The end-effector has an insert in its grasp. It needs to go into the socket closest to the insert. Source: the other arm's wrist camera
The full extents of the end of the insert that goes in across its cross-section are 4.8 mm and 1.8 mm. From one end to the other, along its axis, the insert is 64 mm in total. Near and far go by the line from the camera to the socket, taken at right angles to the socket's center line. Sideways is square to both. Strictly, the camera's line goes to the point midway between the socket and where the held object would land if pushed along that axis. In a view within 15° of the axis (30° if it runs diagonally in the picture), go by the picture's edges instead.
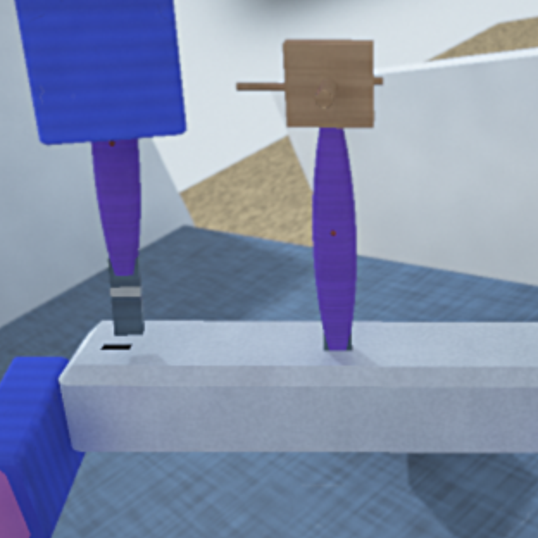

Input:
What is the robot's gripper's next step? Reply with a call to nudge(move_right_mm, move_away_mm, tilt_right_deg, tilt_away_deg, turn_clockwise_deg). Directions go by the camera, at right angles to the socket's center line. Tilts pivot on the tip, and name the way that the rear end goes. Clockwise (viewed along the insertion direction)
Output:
nudge(-2.4, -0.1, -3, -5, 8)

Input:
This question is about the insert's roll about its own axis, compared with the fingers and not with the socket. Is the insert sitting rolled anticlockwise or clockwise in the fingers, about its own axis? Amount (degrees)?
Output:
Hard to tell from this view: probably between 27.0 degrees clockwise and 1.0 degrees anticlockwise. I'd look again from closer, or from another side.

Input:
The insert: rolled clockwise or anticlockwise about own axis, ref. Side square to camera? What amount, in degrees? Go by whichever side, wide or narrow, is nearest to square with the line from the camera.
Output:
Unclear from this view: probably between 33.0 degrees clockwise and 6.0 degrees clockwise. A closer look or another angle would help.
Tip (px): (129, 333)
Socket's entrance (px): (116, 347)
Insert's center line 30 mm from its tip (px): (116, 165)
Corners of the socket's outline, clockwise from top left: (103, 343), (132, 344), (129, 350), (100, 350)
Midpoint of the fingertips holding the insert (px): (116, 117)
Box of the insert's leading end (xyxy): [114, 331, 145, 336]
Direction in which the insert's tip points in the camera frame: [-0.04, 0.95, 0.31]
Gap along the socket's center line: 0.21 cm
